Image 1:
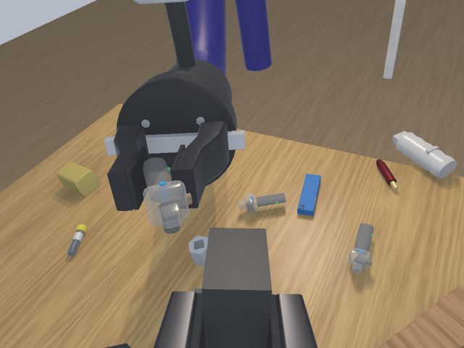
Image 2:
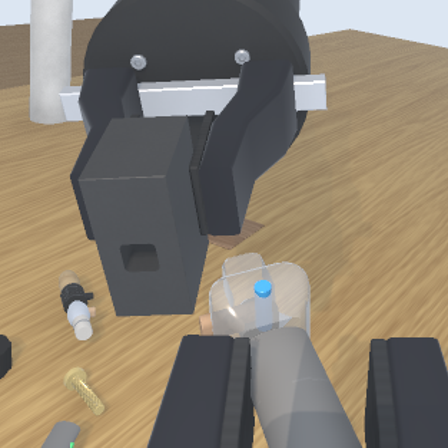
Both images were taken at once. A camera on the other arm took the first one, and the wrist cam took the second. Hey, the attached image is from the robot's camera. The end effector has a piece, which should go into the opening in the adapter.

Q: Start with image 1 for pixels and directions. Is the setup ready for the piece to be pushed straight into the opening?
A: Not yet. Swing the piece's rear end 21 degrees to the right and 4 degrees nearer to the camera, pivoting on its leading end. Twist it 4 degrees anticlockwise, as seen from its rear end. Move the piece 27 mm to the right and 7 mm further from the camera. Then guide it straight in.
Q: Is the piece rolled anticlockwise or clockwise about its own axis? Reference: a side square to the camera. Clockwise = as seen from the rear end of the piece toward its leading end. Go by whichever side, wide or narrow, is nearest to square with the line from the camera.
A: anticlockwise
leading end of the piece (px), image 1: (173, 221)
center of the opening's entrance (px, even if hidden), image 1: (237, 274)
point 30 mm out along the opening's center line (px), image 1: (238, 223)
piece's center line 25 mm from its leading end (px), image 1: (162, 190)
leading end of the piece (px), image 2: (239, 266)
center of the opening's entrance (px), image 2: (139, 258)
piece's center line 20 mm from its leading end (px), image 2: (271, 342)
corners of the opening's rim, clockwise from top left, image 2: (118, 244), (154, 243), (160, 270), (125, 272)
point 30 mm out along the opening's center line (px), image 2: (101, 368)
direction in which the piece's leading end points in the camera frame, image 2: [-0.36, -0.44, 0.83]
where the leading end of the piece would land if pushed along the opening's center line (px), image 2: (247, 214)
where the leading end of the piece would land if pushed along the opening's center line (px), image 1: (164, 250)
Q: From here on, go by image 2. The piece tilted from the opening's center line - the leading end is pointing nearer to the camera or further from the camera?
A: further
